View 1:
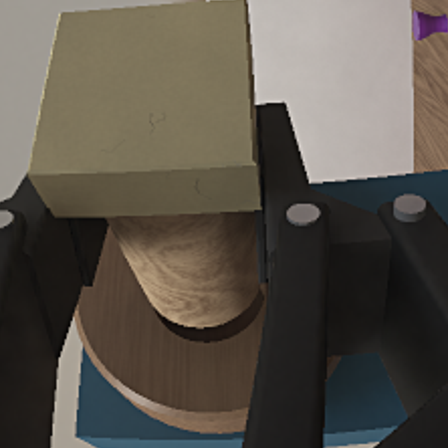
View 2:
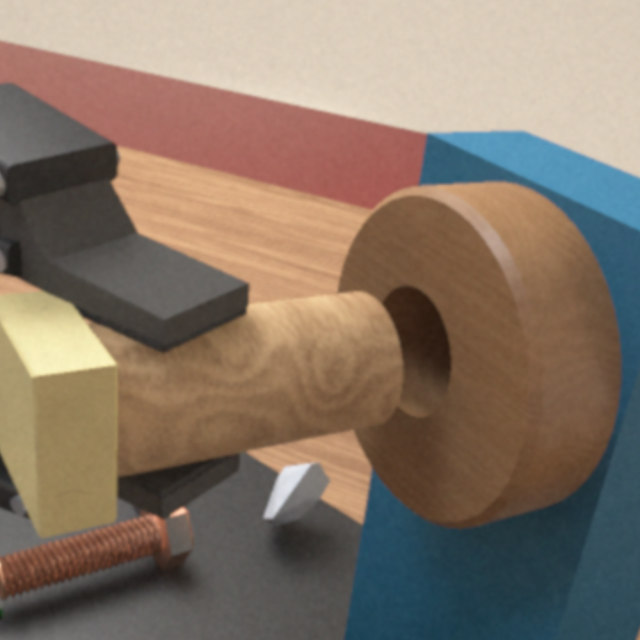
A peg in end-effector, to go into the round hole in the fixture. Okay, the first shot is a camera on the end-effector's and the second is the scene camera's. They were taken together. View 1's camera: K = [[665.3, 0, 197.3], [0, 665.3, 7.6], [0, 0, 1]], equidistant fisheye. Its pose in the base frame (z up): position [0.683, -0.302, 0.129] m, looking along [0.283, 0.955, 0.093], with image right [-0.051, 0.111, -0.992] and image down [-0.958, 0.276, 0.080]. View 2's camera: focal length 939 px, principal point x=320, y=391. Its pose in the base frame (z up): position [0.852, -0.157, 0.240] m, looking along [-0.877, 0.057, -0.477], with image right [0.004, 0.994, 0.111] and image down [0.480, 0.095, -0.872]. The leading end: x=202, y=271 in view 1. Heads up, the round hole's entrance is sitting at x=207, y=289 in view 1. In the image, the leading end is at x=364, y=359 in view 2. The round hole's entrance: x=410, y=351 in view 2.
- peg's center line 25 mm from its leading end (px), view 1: x=188, y=227
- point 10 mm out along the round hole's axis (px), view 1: x=203, y=275
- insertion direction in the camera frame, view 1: [0.12, 0.71, 0.70]
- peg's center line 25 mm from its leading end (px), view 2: x=263, y=374
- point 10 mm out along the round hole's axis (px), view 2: x=374, y=357
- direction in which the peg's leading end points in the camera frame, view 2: [0.87, -0.15, 0.48]
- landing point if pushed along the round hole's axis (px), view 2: x=410, y=351
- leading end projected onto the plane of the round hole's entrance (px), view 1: x=207, y=288
